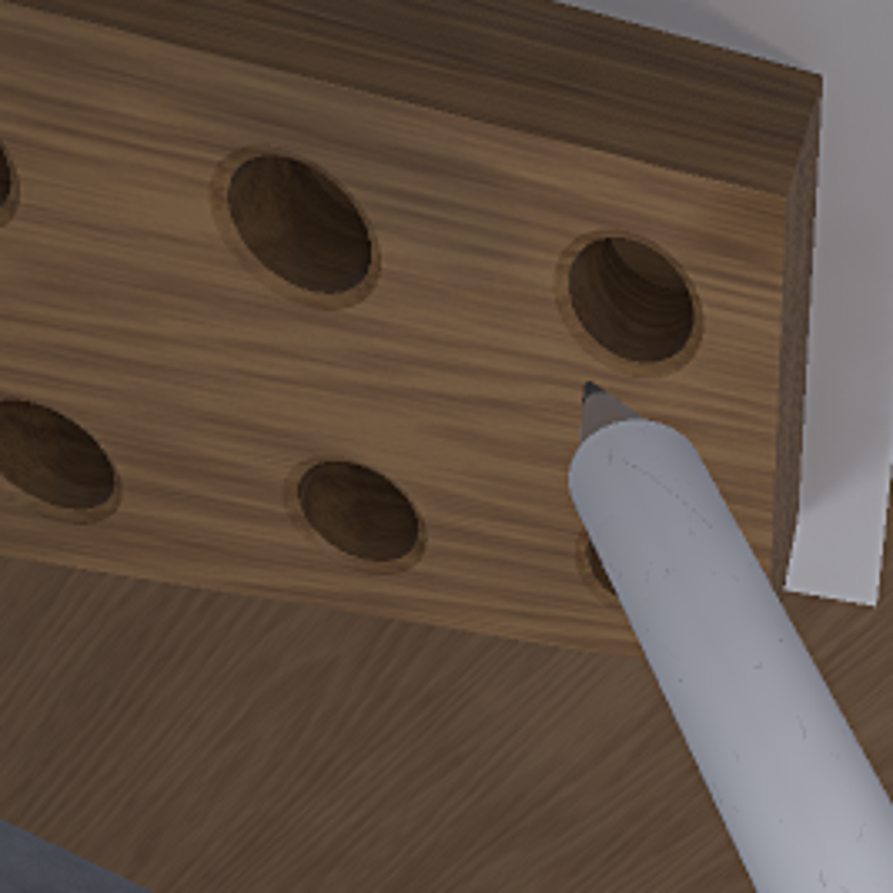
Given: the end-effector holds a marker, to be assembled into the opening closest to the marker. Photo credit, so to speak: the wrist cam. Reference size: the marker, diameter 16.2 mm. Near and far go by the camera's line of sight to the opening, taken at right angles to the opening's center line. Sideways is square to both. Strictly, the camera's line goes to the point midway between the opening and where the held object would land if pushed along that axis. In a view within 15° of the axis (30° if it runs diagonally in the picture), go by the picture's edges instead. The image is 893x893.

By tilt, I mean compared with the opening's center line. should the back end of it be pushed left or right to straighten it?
left
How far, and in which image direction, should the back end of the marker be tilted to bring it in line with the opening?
25° to the left
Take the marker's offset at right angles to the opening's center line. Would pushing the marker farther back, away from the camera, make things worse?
No
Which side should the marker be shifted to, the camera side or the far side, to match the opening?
The far side, 0.8 mm.
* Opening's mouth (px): [629, 306]
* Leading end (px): [590, 387]
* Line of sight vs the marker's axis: 32 deg
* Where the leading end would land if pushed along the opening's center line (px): [629, 300]
